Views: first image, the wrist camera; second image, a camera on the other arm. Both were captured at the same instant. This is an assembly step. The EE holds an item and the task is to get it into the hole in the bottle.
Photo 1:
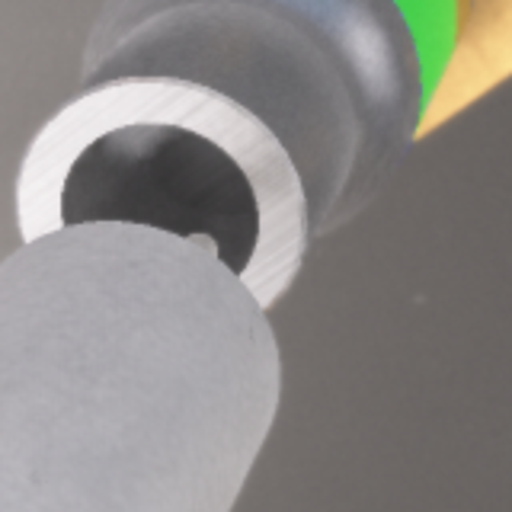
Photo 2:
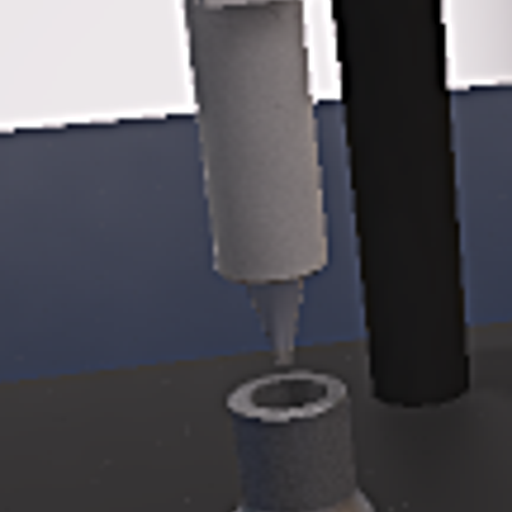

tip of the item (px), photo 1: (200, 248)
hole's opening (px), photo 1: (160, 215)
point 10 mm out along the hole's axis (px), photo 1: (120, 269)
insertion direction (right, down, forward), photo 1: [0.00, -0.31, 0.95]
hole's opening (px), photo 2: (287, 393)
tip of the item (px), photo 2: (283, 362)
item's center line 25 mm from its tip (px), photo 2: (269, 233)
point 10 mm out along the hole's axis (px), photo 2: (282, 343)
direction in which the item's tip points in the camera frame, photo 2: [0.04, 0.91, 0.40]
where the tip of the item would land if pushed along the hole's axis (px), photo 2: (286, 385)
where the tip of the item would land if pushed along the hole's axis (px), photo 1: (216, 223)
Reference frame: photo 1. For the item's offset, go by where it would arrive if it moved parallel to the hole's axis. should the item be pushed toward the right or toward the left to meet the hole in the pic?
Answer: toward the left
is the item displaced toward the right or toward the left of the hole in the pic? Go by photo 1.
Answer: toward the right
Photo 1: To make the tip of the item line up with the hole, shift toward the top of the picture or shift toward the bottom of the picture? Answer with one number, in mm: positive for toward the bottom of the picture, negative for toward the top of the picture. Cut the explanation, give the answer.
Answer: -1
